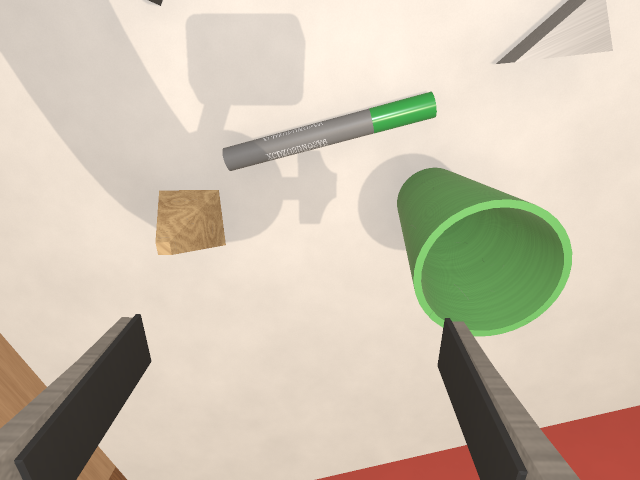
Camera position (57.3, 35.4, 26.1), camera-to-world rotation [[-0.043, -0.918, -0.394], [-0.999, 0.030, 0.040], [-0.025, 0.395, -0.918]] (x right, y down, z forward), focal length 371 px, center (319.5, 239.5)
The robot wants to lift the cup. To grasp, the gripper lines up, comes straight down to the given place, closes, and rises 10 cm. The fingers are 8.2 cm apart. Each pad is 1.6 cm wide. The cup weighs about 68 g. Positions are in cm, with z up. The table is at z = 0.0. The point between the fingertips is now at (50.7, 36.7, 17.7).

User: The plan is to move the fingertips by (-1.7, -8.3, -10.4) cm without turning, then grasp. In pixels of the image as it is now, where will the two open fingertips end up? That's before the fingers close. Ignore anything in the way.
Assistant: (389, 239) and (540, 240)

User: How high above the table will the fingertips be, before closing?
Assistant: 7.3 cm

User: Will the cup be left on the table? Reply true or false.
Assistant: false

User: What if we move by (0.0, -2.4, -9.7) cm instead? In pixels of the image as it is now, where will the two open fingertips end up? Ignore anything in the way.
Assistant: (276, 218) and (435, 219)

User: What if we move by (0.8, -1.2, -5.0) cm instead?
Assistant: (228, 240) and (436, 241)

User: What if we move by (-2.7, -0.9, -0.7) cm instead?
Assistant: (201, 389) and (454, 393)

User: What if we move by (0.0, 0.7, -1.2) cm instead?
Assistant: (142, 314) and (408, 317)

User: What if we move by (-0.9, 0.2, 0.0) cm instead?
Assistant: (147, 362) and (430, 367)

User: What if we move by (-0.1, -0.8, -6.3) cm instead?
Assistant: (230, 246) and (419, 248)

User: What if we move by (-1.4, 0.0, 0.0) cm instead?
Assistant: (157, 375) and (436, 380)

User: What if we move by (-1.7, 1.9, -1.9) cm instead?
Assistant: (128, 343) and (364, 346)
